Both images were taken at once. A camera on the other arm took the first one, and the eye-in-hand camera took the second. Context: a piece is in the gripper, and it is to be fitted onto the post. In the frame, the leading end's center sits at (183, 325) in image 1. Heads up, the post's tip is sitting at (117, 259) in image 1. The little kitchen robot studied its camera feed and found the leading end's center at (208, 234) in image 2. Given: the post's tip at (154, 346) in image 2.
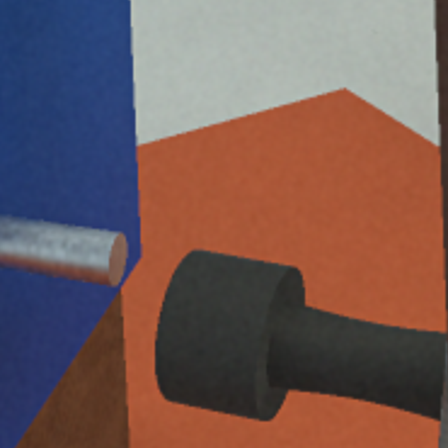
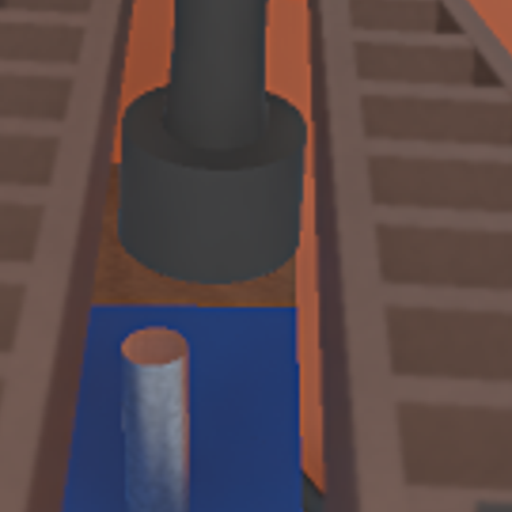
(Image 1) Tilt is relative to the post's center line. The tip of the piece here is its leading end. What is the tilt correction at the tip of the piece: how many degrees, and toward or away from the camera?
3.2° toward the camera
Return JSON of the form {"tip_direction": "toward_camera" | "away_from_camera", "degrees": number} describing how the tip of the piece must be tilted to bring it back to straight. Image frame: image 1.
{"tip_direction": "toward_camera", "degrees": 3.2}
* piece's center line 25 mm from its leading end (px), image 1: (396, 367)
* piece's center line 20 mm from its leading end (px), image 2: (219, 42)
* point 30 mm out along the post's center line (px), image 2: (148, 55)
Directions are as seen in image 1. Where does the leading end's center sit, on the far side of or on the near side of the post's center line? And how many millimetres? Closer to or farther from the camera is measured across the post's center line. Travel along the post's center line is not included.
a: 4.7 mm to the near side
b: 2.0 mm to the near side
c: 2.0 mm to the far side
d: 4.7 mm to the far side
b
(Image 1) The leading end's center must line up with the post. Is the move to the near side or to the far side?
far side
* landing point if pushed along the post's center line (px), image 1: (104, 312)
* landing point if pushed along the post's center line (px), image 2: (210, 322)
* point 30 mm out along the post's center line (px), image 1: (372, 299)
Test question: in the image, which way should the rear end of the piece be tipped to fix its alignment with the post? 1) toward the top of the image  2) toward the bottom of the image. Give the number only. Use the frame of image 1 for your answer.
1
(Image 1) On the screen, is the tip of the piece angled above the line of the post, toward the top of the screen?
Yes
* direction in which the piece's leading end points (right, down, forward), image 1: [-0.95, -0.19, 0.25]
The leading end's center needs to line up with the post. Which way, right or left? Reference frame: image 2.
left
